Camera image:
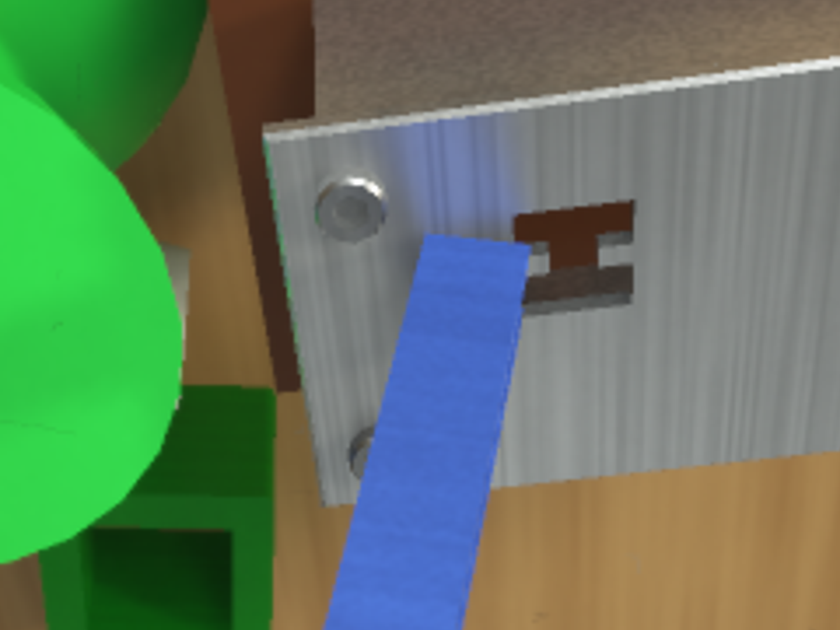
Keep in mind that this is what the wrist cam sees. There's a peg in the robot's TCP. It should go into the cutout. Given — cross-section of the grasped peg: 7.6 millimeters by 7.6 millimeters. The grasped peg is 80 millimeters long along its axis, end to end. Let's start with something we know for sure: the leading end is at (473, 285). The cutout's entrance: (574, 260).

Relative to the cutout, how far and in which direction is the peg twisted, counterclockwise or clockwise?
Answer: It's twisted 8° clockwise.
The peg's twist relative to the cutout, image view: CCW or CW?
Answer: CW
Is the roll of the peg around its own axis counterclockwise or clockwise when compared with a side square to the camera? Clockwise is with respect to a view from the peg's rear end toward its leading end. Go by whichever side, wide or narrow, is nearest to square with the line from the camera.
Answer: Counterclockwise
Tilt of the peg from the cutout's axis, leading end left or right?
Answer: Right
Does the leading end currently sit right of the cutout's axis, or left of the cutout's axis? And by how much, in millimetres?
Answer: 7.4 mm left
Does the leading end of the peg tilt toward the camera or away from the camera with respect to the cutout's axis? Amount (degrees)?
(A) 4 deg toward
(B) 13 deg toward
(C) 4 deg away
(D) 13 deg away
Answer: C
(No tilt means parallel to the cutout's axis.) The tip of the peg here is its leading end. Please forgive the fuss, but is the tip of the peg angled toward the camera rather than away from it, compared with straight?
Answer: No
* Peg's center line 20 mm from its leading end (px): (434, 458)
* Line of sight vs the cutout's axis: 35 deg
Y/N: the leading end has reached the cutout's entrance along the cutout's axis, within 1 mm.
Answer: Yes
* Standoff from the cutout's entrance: 0.9 mm
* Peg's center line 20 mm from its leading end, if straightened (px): (490, 469)
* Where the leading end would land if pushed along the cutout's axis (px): (472, 277)
